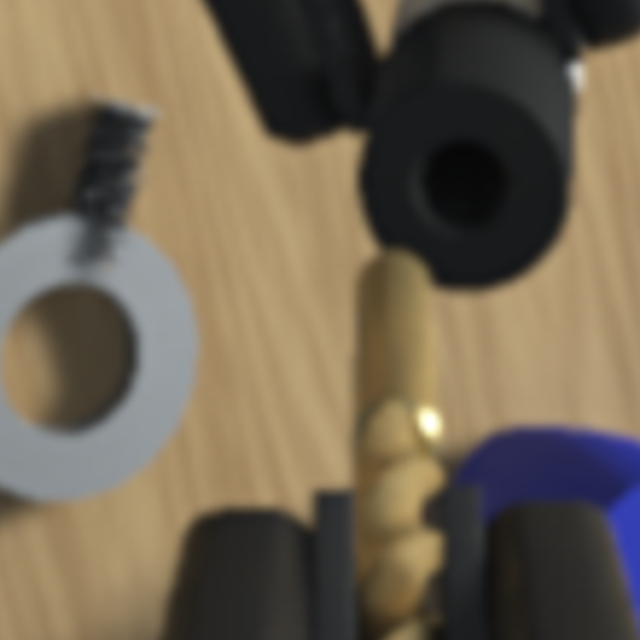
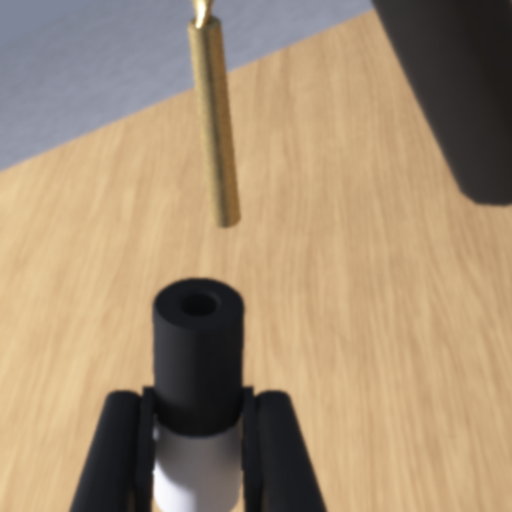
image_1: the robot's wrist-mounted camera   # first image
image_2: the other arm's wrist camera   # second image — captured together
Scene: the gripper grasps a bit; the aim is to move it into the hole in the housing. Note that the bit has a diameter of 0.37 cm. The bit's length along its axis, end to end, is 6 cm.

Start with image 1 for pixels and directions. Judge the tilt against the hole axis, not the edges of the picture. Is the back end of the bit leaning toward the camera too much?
Yes
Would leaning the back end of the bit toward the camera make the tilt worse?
Yes
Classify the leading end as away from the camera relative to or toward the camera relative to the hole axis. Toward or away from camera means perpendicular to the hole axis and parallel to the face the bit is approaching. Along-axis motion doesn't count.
Away
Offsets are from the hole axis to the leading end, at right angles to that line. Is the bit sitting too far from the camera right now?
Yes
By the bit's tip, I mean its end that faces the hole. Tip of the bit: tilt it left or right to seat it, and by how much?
Right by 3°
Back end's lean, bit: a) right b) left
a
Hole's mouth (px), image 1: (463, 186)
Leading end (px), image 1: (391, 287)
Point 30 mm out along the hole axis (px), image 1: (431, 403)
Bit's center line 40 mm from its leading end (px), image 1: (398, 545)
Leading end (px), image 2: (226, 221)
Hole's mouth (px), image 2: (198, 302)
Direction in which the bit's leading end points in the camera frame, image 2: [0.10, 0.91, 0.41]
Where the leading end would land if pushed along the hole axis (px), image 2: (225, 300)
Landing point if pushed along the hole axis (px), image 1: (406, 211)
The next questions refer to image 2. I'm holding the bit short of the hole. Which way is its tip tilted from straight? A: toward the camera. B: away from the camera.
B
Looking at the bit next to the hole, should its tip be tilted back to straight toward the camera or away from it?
Its tip should be tilted back toward the camera.
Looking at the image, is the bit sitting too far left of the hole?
No
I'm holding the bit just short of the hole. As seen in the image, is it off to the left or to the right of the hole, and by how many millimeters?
To the right, 3.3 mm
